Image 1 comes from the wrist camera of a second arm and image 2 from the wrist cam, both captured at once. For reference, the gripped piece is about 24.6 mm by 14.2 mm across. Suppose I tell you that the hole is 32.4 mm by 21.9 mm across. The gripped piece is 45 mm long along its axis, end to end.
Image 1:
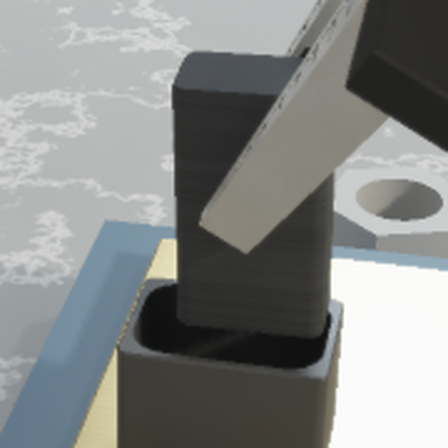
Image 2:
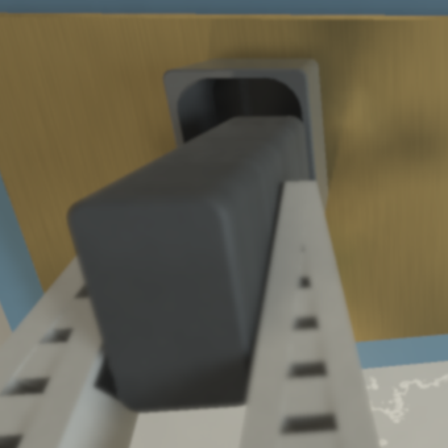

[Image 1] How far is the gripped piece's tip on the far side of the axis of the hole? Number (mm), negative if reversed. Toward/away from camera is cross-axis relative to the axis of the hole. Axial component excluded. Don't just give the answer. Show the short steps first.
Image 1: tip at (254, 309), hole at (232, 324)
Image 2: tip at (272, 179), hole at (248, 164)
Let g be the gap along the axis, d the offset away from image 1's camera, and s the offset to the right in image 1
s ≈ 3.6 mm
In image 1 it looks 2.7 mm out along the axis: 0.83 g + 0.55 d = 2.7
In image 2 it looks -0.2 mm out along the axis: 0.37 g - 0.7 d + 0.61 s = -0.2
Solving: g = 0.7 mm, d = 3.8 mm
=> 3.8
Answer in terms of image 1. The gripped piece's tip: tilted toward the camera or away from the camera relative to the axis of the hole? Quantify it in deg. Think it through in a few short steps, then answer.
If it were straight, the gripped piece would be seen about 57° from end-on
It's seen about 55° from end-on
Its rear end leans 57 - 55 = 2° toward the camera, so its tip points away from the camera
=> 2° away
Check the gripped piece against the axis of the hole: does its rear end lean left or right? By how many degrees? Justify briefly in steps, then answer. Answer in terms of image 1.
Tip at (254, 309)
30 mm back along its center line: (255, 157)
If it were straight, that would be at (262, 154)
The difference has a component of 7.0 px left
At about 6.24 px/mm, that's 7.0 / 6.24 = 1.1 mm
Its rear end leans asin(1.1 / 30) = 2° that way, so its tip points right
=> 2° left
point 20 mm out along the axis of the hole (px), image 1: (237, 222)
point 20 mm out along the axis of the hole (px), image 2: (218, 203)
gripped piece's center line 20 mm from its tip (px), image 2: (242, 219)
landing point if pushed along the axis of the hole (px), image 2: (273, 178)
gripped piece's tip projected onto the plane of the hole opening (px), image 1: (254, 313)
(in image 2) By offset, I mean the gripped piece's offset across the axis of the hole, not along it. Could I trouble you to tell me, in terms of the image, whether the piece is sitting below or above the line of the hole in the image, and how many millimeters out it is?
Below, 3.0 mm
